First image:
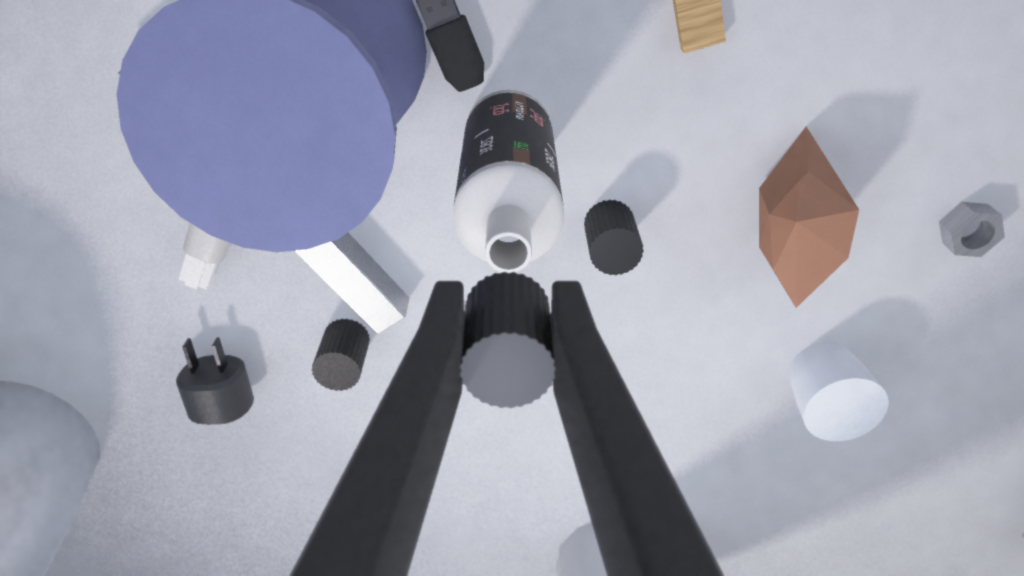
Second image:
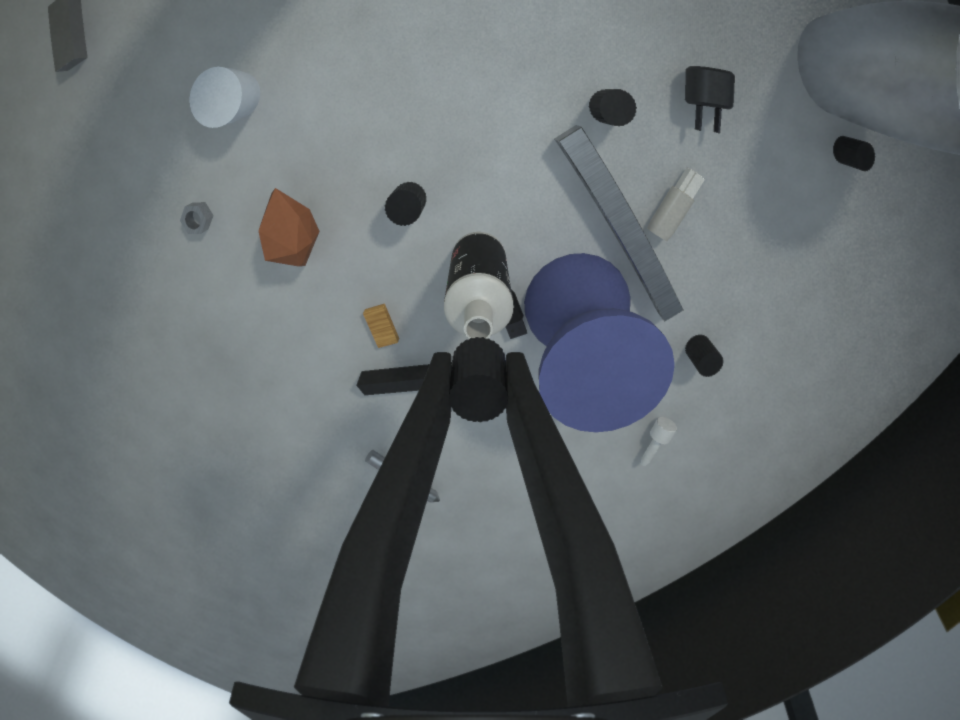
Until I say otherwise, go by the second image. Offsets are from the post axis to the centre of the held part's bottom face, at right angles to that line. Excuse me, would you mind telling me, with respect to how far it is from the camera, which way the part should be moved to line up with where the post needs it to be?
Farther from the camera
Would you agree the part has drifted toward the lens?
Yes
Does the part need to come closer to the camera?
No.
